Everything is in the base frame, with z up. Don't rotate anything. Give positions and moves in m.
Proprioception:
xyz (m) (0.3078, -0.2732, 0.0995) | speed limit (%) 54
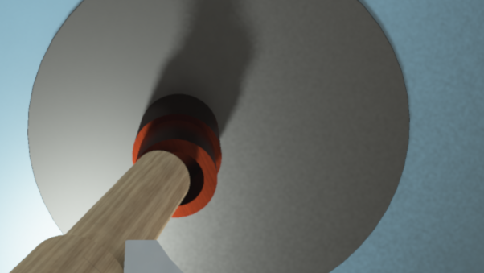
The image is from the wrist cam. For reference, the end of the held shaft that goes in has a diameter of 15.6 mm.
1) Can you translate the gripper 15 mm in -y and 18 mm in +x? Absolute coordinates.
(0.3258, -0.2882, 0.0995)

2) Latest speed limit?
54%
